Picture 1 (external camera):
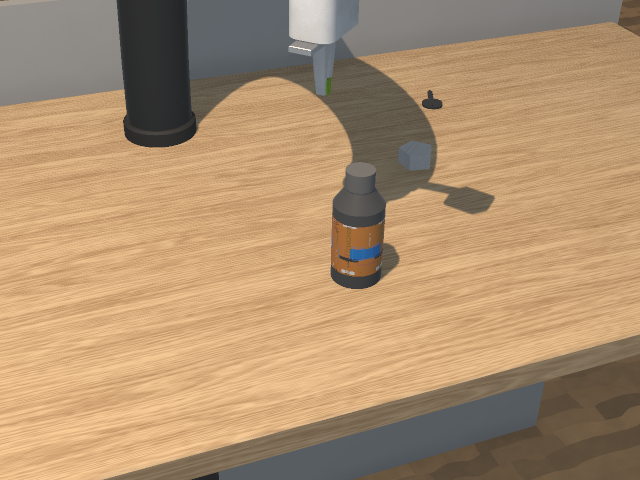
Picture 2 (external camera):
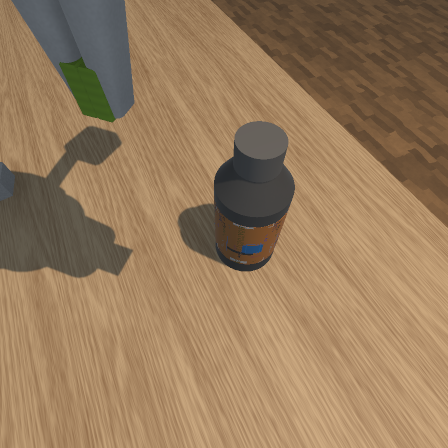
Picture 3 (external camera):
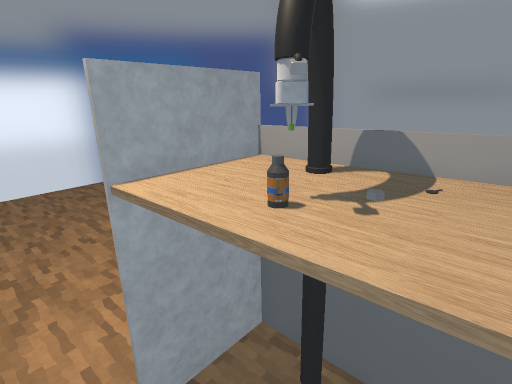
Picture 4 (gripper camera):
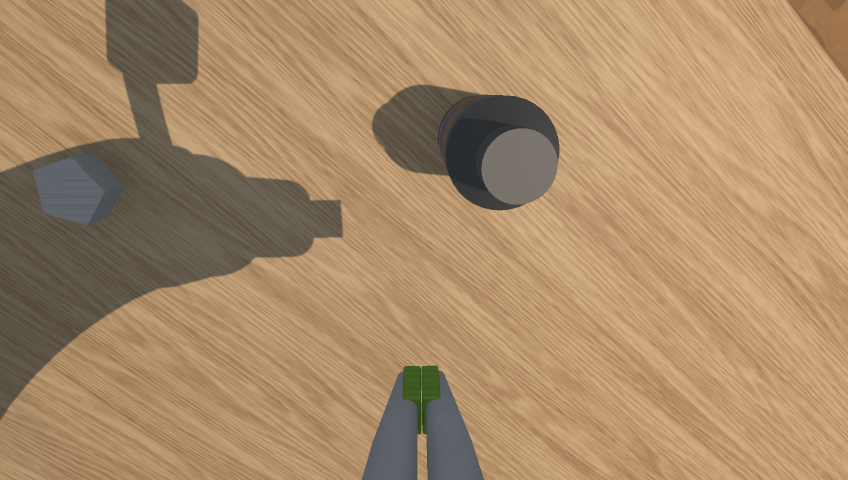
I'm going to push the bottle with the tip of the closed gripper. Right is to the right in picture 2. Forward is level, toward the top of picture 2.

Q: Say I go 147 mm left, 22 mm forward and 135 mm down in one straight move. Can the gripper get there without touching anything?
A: Yes.
